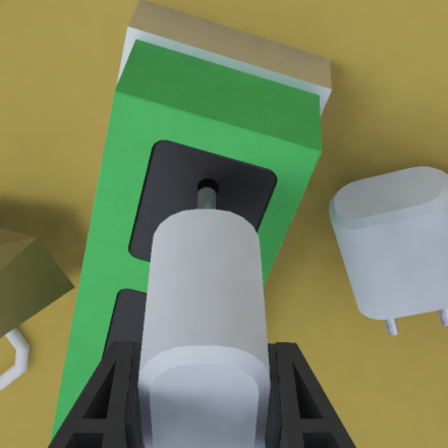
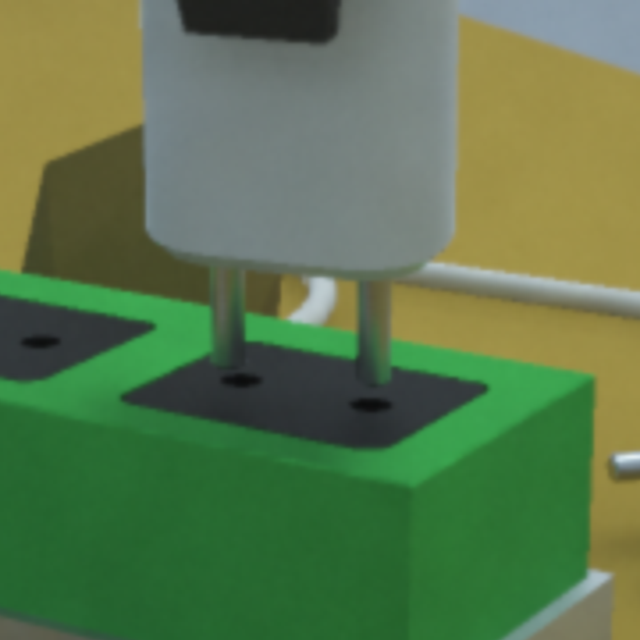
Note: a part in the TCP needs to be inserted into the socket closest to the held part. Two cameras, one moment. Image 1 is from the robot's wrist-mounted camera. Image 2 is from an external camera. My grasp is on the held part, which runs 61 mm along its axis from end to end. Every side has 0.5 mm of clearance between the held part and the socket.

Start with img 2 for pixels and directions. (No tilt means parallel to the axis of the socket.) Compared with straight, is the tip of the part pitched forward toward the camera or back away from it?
The tip is pitched back away from the camera.

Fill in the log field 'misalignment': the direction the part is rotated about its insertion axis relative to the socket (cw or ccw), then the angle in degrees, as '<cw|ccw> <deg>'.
ccw 14

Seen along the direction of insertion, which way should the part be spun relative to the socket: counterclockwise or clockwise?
It should be spun clockwise.

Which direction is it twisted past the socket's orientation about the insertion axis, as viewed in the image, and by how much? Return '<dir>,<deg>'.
counterclockwise,14

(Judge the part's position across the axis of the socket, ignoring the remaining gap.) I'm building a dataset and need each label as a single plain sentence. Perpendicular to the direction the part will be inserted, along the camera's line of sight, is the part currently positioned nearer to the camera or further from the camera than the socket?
It is positioned nearer to the camera.
